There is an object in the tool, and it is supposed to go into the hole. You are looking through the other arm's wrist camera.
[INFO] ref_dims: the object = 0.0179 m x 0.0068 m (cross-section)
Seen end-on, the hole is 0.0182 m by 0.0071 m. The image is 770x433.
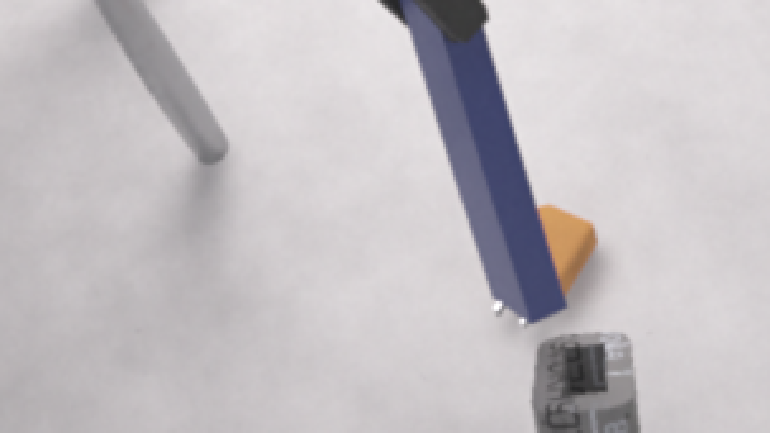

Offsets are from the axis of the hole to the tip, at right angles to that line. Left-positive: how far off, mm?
8 mm
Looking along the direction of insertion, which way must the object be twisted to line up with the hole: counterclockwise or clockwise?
clockwise
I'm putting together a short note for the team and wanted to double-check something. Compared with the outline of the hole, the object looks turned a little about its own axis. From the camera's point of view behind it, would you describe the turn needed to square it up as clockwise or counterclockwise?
Clockwise
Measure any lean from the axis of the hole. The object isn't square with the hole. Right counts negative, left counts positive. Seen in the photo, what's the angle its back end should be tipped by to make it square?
-9.1°
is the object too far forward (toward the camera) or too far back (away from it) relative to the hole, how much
too far back, 8 mm
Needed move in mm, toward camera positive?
8 mm
